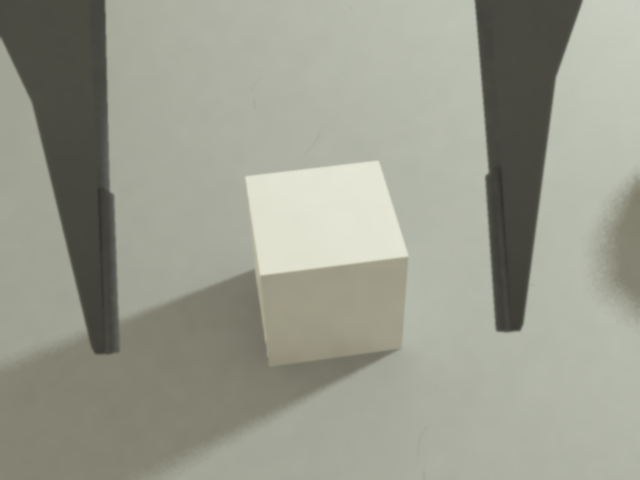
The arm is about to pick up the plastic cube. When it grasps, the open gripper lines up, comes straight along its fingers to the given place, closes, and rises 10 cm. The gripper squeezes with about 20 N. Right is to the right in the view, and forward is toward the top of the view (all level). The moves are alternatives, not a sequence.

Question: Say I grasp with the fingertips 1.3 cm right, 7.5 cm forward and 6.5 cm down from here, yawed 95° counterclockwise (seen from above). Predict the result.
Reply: It's held firmly, and lifts cleanly.

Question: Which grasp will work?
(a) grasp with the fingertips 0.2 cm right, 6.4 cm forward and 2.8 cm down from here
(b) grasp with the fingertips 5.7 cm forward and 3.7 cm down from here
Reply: (b)

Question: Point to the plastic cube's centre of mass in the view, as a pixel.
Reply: (324, 263)

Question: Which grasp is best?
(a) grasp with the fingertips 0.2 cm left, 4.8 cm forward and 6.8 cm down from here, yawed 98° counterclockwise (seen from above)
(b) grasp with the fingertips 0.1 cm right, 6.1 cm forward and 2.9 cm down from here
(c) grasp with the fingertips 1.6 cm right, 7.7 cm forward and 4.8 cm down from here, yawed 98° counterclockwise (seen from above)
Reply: (c)

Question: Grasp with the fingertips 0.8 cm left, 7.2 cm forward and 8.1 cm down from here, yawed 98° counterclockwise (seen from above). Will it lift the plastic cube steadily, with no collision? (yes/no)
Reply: no
